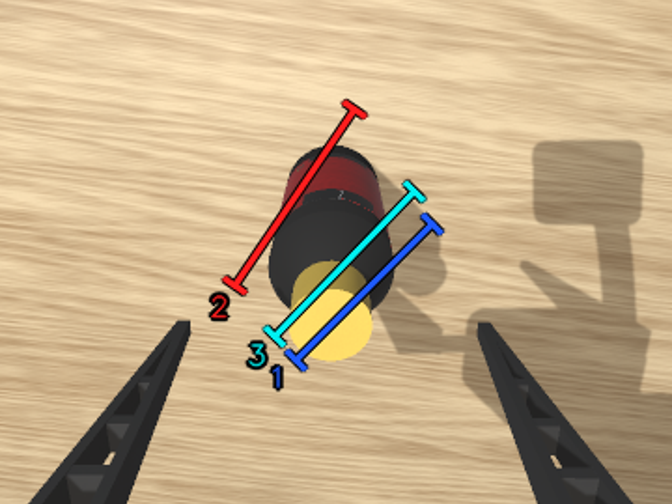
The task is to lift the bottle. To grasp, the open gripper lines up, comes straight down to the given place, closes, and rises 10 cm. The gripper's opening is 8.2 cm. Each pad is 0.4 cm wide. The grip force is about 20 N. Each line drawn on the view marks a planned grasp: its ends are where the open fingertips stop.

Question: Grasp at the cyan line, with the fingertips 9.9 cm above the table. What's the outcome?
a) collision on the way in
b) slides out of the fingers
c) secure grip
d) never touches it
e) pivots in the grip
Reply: c
